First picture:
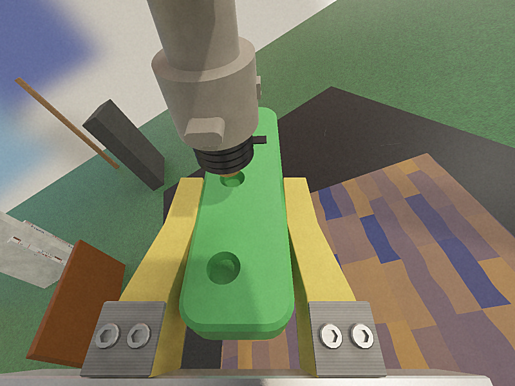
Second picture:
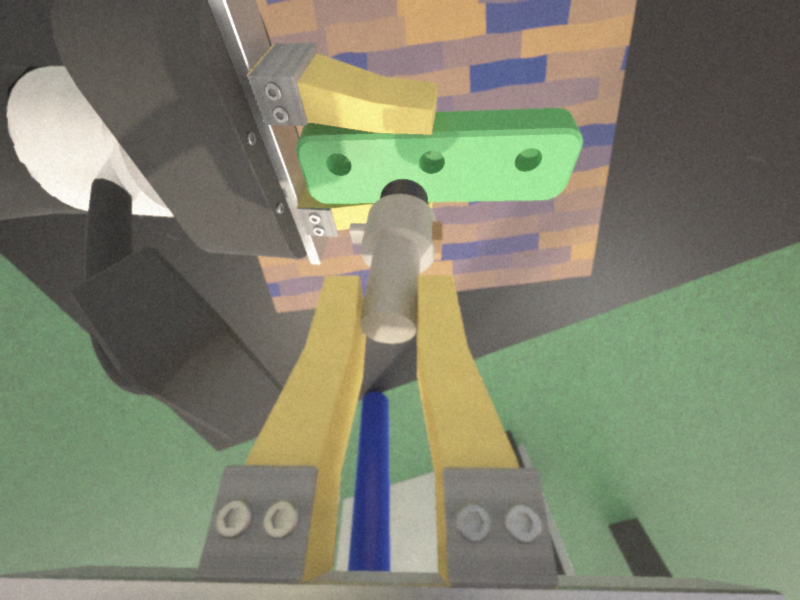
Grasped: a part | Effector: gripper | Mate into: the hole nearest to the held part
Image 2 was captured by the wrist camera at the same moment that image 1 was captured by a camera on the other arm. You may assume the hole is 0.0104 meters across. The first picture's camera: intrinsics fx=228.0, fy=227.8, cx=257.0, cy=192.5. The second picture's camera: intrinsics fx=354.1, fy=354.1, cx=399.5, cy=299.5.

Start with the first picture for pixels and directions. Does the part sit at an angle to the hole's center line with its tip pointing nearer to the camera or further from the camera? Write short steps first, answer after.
If it were straight, the part would be seen about 47° from end-on
It's seen about 45° from end-on
Its back end leans 47 - 45 = 2° nearer to the camera, so its tip points further from the camera
=> Further

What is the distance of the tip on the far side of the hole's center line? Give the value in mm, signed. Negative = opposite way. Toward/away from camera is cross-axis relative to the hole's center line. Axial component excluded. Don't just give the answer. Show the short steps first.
The first picture: tip at (228, 167), hole at (232, 177)
The second picture: tip at (405, 189), hole at (431, 162)
Let g be the gap along the axis, d the offset away from the first picture's camera, and s the offset to the right in the first picture
s ≈ -0.9 mm
In the first picture it looks 3.6 mm out along the axis: 0.7 g + 0.72 d = 3.6
In the second picture it looks -10.2 mm across the axis (right is positive): 0.99 d + 0.13 s = -10.2
Solving: g = 15.6 mm, d = -10.2 mm
=> -10.2

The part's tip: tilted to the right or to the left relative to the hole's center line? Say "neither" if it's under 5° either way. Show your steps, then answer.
Tip at (228, 167)
30 mm back along its center line: (208, 74)
If it were straight, that would be at (215, 71)
The difference has a component of 7.5 px to the left
At about 4.45 px/mm, that's 7.5 / 4.45 = 1.7 mm
Its back end leans asin(1.7 / 30) = 3° that way, so its tip points to the right
=> neither

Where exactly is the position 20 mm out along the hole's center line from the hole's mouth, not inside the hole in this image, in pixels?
(227, 137)

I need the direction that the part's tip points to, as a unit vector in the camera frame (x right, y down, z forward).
[0.05, 0.61, 0.79]

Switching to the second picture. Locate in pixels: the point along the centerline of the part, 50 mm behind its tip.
(392, 292)

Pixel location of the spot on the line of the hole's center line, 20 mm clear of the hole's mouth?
(432, 195)

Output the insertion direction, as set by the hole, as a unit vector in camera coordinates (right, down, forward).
[0.04, -0.82, 0.57]

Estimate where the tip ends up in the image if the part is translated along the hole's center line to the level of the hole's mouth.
(406, 165)

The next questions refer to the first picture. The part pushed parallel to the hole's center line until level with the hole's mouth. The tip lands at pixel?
(232, 197)

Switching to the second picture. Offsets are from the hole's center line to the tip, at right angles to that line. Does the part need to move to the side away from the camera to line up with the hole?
No

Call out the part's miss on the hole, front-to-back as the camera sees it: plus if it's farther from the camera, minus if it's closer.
+1.0 mm
